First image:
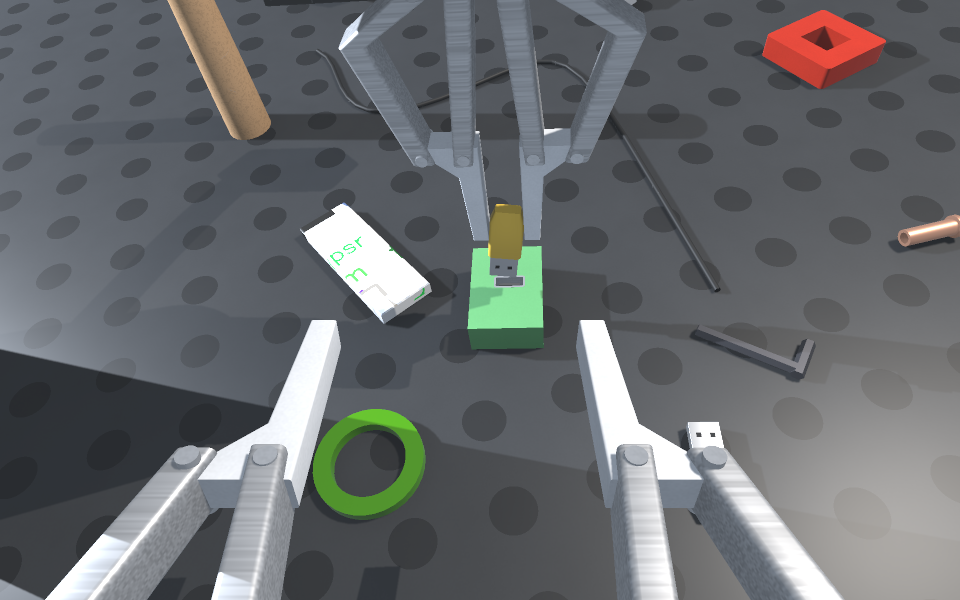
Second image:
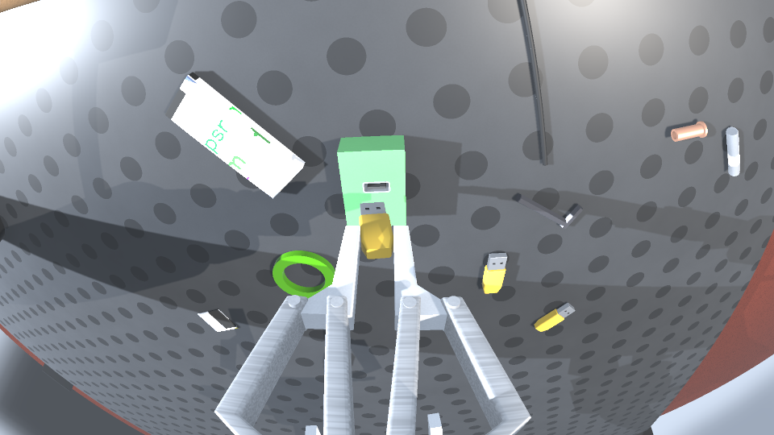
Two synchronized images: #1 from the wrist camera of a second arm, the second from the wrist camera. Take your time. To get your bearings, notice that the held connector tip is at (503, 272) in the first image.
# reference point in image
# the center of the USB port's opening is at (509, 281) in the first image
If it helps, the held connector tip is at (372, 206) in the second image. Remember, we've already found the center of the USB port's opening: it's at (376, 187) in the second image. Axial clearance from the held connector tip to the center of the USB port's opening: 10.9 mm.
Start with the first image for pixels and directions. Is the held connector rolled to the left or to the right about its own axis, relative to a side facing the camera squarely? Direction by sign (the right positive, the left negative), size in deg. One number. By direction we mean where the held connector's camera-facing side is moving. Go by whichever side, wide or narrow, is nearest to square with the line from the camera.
0
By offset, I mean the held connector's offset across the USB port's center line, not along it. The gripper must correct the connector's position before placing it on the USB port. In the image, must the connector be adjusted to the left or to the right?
To the right
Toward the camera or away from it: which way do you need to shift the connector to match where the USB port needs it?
Away
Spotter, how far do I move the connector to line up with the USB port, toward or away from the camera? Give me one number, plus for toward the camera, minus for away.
-3.6 mm
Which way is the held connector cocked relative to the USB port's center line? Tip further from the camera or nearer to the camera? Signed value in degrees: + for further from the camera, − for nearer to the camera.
-3
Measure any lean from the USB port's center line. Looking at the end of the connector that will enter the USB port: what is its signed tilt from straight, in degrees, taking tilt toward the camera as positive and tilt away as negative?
3°
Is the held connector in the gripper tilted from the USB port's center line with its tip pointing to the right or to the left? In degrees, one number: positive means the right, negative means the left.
-7
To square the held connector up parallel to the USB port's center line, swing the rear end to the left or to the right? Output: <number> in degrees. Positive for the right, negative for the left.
-7
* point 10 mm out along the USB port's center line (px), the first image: (508, 267)
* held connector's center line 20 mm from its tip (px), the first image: (505, 239)
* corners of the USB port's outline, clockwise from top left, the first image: (495, 277), (523, 276), (523, 285), (495, 286)
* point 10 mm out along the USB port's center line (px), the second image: (375, 198)
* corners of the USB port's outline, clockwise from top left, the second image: (363, 183), (388, 182), (388, 190), (364, 191)
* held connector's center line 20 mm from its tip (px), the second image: (375, 229)
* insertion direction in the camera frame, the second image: [0.00, -0.61, 0.79]
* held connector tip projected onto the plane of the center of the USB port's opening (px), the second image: (372, 193)
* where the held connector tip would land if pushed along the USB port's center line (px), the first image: (504, 288)
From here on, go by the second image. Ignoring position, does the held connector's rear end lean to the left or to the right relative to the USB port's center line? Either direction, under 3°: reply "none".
right
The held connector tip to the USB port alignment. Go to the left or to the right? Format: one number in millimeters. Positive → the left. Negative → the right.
-1.6
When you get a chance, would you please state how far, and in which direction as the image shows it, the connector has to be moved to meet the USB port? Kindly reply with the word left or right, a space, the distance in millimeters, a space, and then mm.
right 1.6 mm
